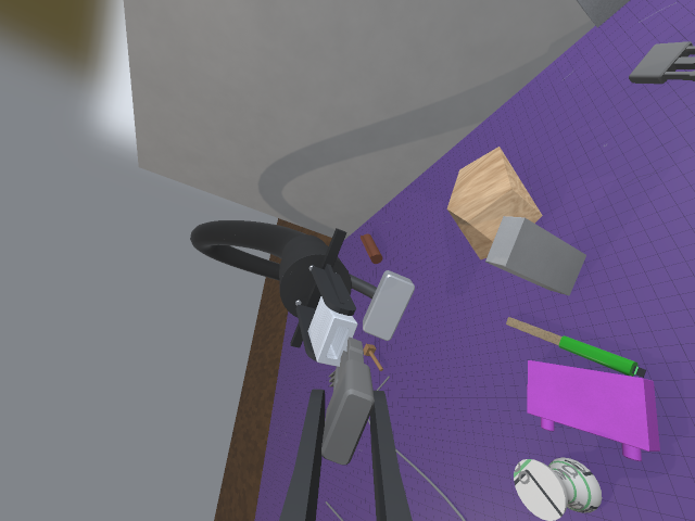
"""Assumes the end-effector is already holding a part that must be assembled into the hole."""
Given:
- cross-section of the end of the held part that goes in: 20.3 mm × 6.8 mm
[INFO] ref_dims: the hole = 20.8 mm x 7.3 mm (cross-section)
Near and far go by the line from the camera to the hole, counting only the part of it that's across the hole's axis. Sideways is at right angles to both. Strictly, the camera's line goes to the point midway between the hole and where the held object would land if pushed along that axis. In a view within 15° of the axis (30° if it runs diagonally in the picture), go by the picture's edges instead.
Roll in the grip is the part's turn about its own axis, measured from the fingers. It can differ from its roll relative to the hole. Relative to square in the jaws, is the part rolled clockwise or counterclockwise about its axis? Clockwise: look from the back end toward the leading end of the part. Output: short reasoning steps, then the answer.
Across its leading end, its midline runs from (342, 353) to (355, 358)
Square in the fingers, that would run from (341, 356) to (355, 356)
So it's rolled about 20° clockwise
So: clockwise

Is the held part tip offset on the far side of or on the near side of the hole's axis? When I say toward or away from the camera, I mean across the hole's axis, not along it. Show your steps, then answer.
Leading end at (348, 356), hole at (337, 342)
Gap along the axis ≈ 29.5 mm
Pushed straight in, it lands at (334, 329)
Its miss has a component of 13.0 px to the near side
Scale that way ≈ 1.51 px/mm
Offset = 13.0 / 1.51 = 8.6 mm
So: near side

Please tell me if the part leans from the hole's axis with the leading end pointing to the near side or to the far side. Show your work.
Leading end at (348, 356)
50 mm back along its center line: (347, 427)
If it were straight, that would be at (391, 440)
The difference has a component of 27.3 px to the near side
At about 2.51 px/mm, that's 27.3 / 2.51 = 10.9 mm
Its back end leans asin(10.9 / 50) = 13° that way, so its leading end points to the far side
So: far side

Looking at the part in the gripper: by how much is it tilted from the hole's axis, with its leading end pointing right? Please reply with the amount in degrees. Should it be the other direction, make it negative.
12

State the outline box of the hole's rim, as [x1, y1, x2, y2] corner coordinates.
[325, 325, 349, 359]

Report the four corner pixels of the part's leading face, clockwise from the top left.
(348, 336), (362, 341), (348, 375), (335, 370)

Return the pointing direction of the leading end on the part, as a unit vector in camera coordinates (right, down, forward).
[0.01, -0.09, 1.00]

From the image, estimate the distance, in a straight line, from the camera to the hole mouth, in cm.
17.2 cm

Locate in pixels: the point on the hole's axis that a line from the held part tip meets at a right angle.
(351, 371)
